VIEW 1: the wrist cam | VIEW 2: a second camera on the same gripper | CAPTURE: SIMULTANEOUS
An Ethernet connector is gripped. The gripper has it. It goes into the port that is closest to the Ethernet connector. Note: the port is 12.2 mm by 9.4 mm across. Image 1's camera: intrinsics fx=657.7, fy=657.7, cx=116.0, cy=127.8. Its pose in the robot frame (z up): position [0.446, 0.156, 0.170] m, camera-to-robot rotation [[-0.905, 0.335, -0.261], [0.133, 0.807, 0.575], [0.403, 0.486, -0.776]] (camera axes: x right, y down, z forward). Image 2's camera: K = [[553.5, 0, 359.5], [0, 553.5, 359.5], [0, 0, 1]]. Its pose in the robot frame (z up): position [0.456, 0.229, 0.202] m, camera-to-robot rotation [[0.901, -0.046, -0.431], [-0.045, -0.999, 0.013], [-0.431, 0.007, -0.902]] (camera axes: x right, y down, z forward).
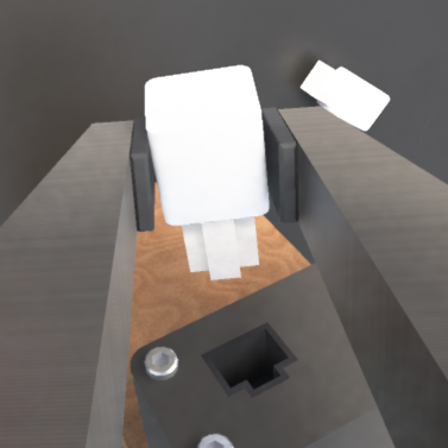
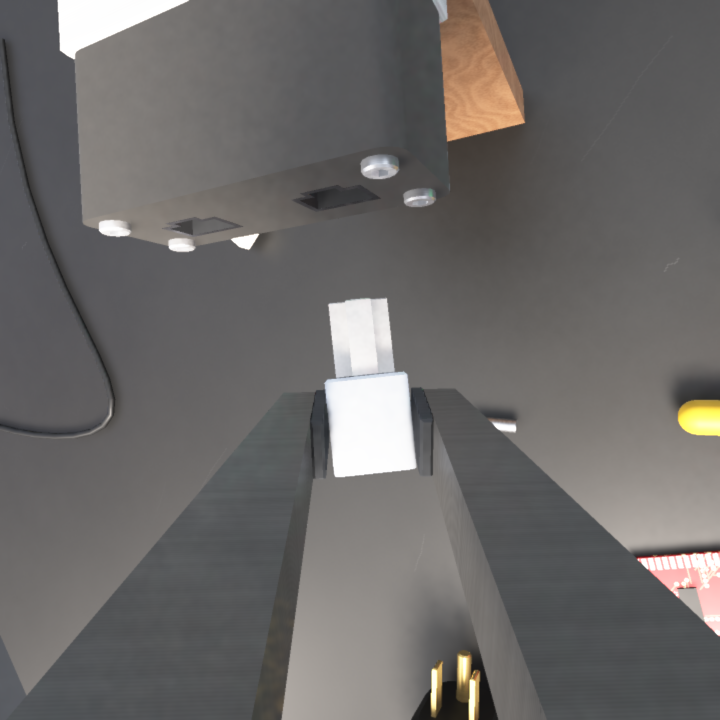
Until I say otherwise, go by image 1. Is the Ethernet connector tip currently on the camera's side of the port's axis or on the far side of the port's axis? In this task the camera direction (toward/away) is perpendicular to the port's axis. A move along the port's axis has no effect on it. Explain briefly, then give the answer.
Image 1: tip at [222, 254], port at [248, 357]
Image 2: tip at [357, 302], port at [336, 199]
Let g be the gap along the axis, d the offset away from image 1's camera, and s the offset to the right in image 1
s ≈ -3.4 mm
In image 1 it looks 16.8 mm out along the axis: 0.57 g + 0.82 d + 0.02 s = 16.8
In image 2 it looks 20.5 mm out along the axis: 0.95 g + 0.3 d - 0.01 s = 20.5
Solving: g = 19.3 mm, d = 7.2 mm
Final answer: Far side
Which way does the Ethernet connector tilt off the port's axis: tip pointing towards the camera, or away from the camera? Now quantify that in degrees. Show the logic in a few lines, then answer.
If it were straight, the Ethernet connector would be seen about 43° from end-on
It's seen about 42° from end-on
Its tail end leans 43 - 42 = 1° towards the camera, so its tip points away from the camera
Final answer: 1 degree away
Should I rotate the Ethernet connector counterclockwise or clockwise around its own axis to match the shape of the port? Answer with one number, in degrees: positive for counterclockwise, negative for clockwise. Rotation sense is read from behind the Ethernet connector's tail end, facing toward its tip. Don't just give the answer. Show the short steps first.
Across its tip, its midline runs from [189, 258] to [256, 251]
Matched to the port, that would run from [193, 269] to [251, 240]
So it's rolled about 26° clockwise
Final answer: 26
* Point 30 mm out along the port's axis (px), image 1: [242, 241]
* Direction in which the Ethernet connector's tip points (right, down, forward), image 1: [0.19, 0.79, 0.58]
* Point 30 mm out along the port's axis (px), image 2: [345, 355]
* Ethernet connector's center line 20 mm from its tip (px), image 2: [367, 400]
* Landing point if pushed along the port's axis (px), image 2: [352, 209]
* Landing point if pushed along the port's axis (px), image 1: [228, 324]
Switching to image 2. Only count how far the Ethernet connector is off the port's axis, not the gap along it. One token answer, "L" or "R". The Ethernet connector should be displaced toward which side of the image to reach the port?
L
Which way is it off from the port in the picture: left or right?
Right
